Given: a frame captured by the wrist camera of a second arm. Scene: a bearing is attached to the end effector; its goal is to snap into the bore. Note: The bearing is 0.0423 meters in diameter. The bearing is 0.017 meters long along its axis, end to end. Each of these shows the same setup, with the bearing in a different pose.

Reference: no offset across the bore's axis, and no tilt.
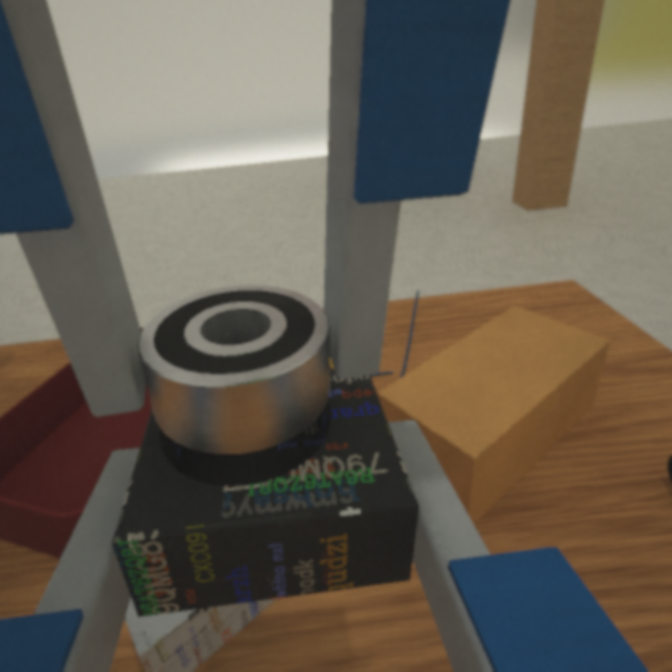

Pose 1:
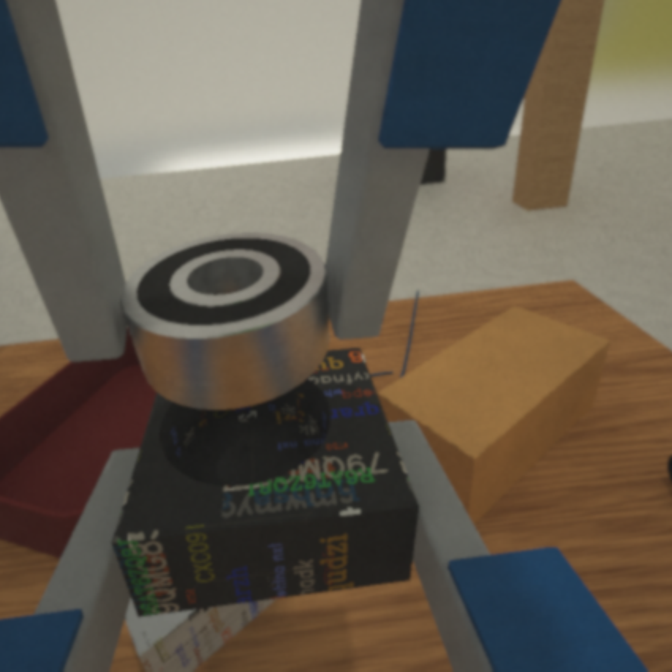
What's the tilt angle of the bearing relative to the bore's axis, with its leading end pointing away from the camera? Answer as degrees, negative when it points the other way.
+5

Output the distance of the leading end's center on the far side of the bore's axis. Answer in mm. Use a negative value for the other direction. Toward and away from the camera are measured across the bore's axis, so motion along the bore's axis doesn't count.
0

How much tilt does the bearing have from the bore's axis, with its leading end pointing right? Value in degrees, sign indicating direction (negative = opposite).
+3

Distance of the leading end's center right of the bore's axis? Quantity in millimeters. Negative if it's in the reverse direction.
0

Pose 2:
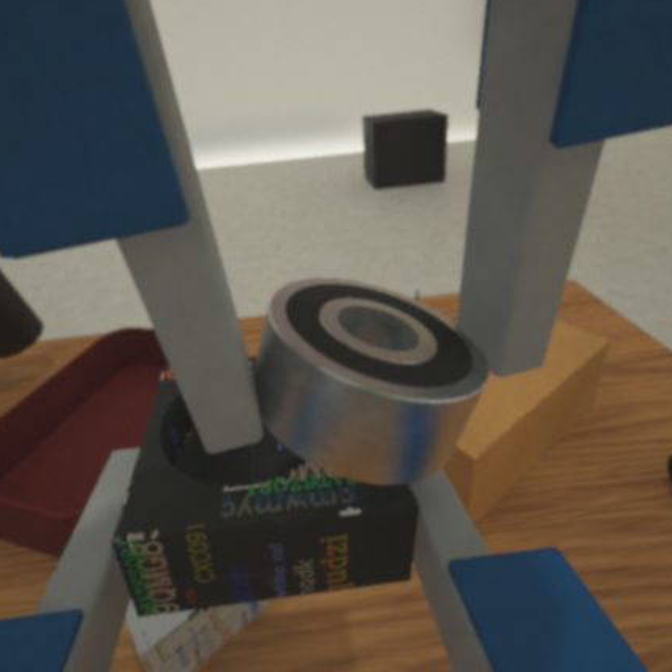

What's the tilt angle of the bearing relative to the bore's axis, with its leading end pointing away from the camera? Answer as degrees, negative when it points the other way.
-1

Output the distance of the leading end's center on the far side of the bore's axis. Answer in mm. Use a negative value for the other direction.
-17

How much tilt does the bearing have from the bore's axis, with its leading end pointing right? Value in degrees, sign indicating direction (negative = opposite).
-15

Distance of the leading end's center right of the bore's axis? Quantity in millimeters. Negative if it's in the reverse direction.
+24

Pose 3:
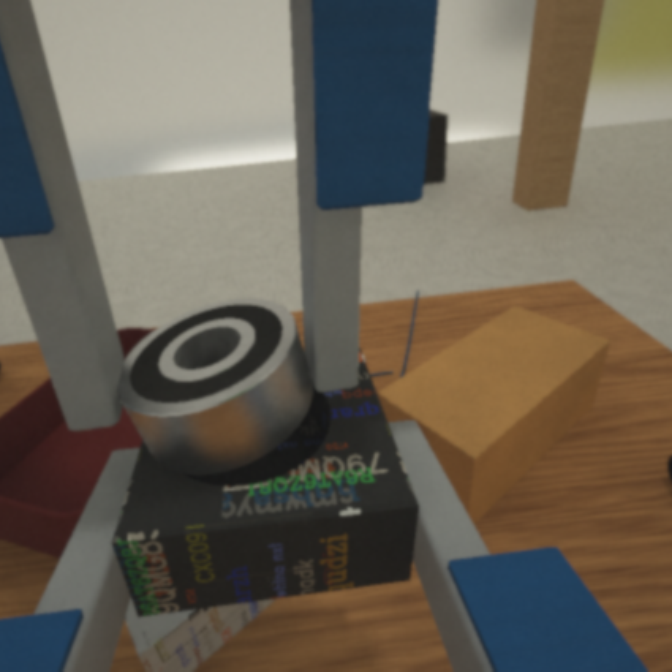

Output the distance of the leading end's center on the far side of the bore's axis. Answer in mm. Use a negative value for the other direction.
+1

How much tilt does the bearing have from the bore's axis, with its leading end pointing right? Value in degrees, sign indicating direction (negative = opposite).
+12

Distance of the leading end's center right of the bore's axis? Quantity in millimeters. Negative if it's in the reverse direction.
-4
